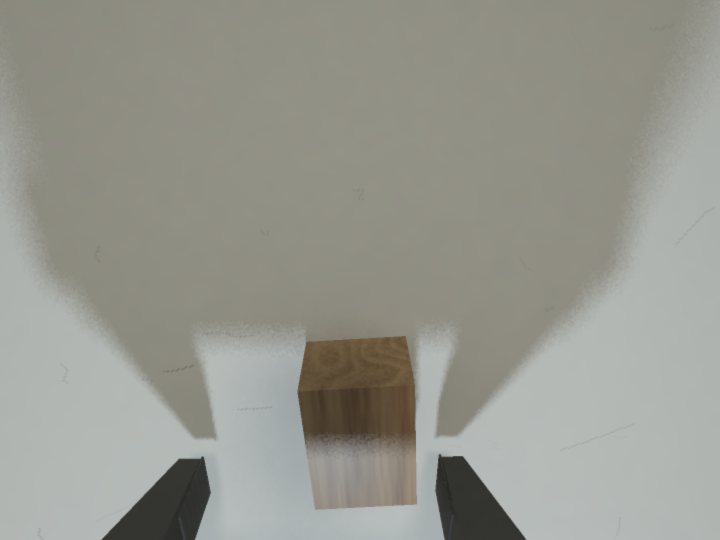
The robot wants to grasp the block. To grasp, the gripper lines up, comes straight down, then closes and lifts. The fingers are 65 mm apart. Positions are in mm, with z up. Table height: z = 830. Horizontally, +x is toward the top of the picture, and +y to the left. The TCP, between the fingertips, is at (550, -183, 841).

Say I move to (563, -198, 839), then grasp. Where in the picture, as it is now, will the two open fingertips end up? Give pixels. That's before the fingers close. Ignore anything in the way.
(257, 434) and (492, 432)

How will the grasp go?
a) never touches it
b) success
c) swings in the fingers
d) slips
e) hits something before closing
b
